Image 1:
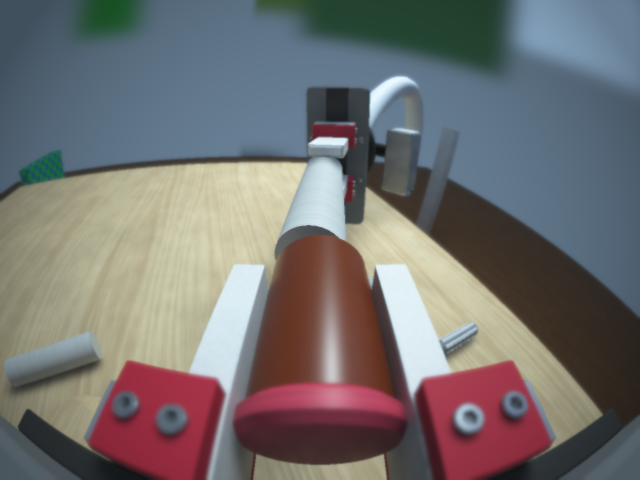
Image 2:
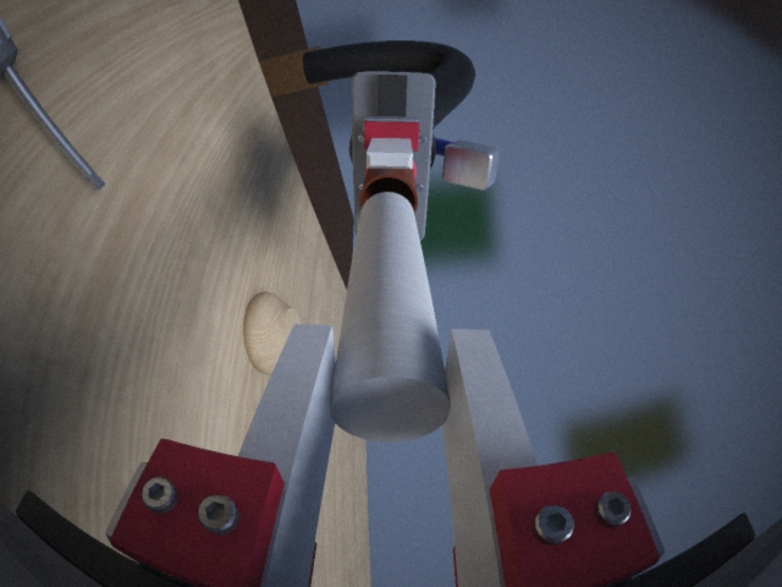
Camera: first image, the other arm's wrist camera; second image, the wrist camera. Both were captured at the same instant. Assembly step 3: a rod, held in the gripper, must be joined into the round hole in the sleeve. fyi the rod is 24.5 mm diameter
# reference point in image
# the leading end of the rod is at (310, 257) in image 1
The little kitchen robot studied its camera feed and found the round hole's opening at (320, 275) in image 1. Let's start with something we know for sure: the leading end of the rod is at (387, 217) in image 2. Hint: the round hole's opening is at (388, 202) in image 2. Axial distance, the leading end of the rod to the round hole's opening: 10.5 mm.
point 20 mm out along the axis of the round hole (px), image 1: (320, 242)
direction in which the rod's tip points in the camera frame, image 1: [-0.06, 0.52, -0.85]
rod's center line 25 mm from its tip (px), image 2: (387, 242)
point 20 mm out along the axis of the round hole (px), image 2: (387, 220)
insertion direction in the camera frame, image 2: [0.02, -0.63, 0.78]
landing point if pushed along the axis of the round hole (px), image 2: (388, 208)
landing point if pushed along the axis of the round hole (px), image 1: (309, 276)
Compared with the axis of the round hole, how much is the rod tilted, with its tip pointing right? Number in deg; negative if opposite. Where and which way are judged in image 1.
-3
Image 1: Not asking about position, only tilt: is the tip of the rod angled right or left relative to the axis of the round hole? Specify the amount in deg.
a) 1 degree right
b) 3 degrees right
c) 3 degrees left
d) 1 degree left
c
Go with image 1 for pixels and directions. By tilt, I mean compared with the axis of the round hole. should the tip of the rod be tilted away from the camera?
no
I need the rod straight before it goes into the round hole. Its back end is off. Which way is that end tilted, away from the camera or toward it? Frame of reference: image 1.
Toward the camera.
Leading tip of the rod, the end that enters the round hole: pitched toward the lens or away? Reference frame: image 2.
Away
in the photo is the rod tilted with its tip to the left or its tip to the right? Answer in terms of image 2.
left
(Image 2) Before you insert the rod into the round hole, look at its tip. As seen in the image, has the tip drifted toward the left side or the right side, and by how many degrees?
The left side, 2 degrees
